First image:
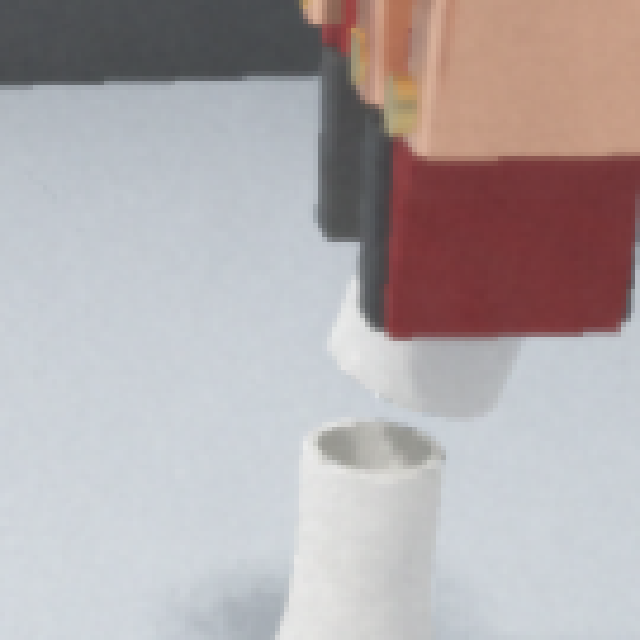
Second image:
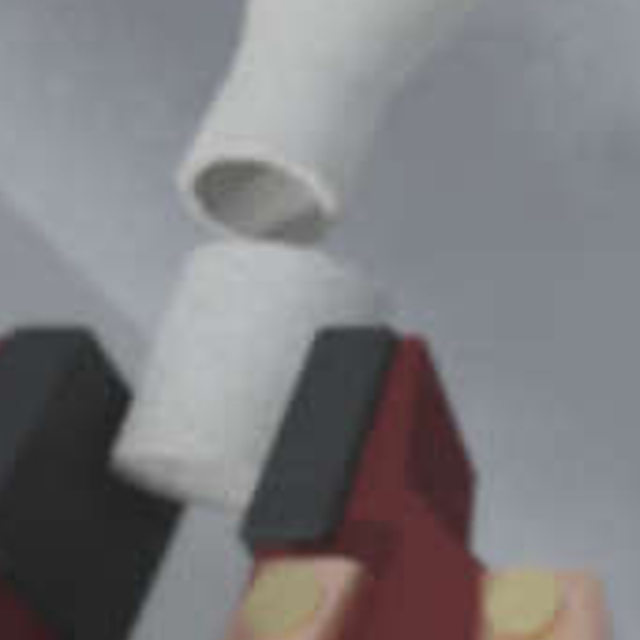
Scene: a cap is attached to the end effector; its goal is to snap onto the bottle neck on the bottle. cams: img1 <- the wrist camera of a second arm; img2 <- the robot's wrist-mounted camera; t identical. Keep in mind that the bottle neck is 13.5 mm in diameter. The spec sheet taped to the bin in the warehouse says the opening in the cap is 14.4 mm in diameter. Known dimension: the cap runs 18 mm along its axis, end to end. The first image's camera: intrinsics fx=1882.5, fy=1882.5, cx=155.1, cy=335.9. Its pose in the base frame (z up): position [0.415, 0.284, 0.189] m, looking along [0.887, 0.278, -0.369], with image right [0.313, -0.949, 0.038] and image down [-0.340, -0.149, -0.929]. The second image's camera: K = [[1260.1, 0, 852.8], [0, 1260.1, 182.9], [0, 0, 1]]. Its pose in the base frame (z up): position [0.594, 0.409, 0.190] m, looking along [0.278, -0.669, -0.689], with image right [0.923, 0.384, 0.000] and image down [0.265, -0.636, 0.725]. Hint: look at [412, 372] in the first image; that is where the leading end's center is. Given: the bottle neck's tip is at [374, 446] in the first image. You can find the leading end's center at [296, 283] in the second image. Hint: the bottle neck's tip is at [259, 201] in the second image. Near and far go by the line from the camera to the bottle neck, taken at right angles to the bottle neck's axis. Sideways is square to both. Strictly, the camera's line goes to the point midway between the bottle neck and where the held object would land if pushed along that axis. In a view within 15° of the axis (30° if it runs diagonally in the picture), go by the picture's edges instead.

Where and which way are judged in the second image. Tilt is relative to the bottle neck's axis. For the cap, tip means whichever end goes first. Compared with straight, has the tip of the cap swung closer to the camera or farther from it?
closer
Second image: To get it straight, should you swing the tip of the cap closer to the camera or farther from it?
farther
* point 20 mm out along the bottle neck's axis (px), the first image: [391, 247]
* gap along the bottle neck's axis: 0.60 cm
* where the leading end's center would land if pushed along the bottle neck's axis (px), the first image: [407, 429]
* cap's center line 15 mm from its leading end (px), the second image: [238, 449]
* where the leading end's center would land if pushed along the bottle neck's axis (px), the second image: [316, 231]
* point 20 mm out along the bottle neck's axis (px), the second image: [175, 391]
